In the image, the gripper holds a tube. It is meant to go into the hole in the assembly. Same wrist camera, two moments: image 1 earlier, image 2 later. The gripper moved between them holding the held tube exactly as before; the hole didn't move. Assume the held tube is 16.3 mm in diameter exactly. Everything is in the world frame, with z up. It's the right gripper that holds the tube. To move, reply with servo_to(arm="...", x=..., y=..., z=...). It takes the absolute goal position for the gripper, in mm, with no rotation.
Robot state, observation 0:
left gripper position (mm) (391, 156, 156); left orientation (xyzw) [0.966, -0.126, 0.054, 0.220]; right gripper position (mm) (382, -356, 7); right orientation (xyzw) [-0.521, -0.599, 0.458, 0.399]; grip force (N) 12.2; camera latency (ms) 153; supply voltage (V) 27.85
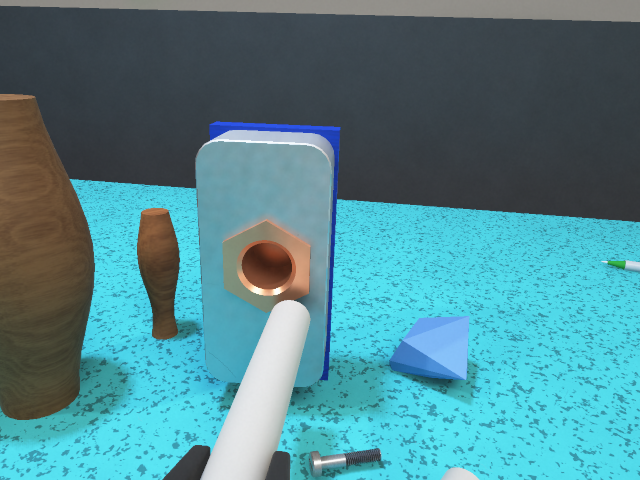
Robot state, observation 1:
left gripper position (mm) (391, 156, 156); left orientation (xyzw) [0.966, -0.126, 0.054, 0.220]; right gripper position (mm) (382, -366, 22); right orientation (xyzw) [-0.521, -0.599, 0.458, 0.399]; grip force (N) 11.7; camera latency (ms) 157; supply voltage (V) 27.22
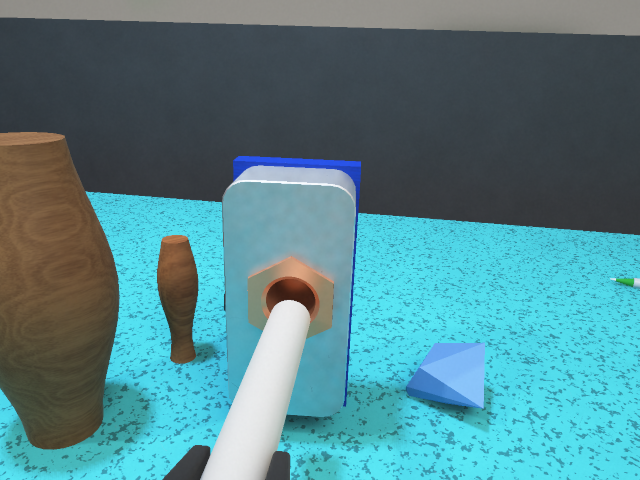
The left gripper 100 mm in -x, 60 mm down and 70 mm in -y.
servo_to(arm="left", x=291, y=86, z=96)
